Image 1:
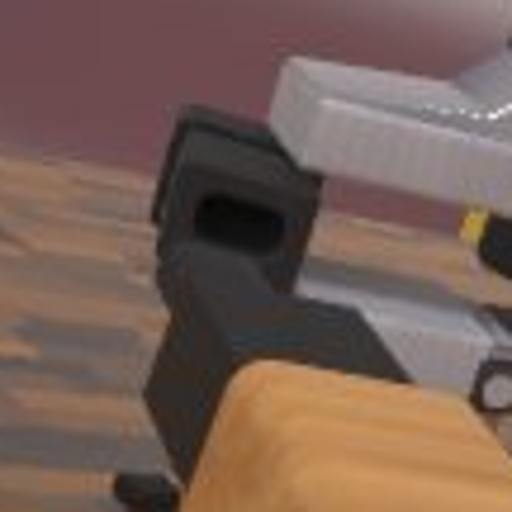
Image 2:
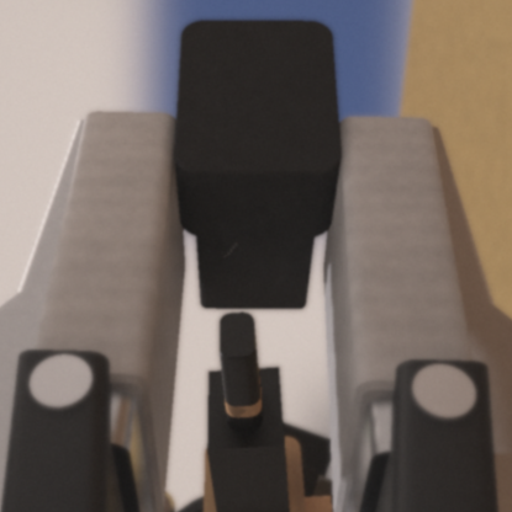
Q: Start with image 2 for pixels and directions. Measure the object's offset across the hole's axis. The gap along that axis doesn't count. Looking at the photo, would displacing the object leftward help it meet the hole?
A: No
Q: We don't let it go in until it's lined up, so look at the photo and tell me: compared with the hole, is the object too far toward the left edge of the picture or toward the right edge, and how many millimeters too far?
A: Toward the left edge, 2.1 mm
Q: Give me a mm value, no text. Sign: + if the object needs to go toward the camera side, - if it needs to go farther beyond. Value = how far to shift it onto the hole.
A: 4.2
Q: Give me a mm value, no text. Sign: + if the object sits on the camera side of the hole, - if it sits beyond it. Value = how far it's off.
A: -4.2
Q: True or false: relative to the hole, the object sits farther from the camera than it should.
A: True
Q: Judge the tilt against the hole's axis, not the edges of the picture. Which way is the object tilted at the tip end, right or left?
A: Left
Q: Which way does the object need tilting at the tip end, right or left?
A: Right
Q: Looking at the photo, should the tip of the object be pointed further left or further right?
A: It should be pointed further right.
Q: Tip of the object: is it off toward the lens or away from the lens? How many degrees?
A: Away from the lens, 17.2°
